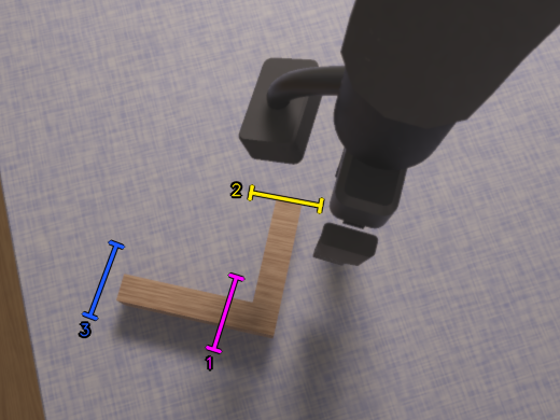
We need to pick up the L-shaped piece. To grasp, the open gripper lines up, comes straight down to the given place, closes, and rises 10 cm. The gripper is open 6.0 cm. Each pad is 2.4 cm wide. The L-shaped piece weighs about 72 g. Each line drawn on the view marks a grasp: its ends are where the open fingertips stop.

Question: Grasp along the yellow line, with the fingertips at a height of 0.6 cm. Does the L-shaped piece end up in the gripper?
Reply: Yes.
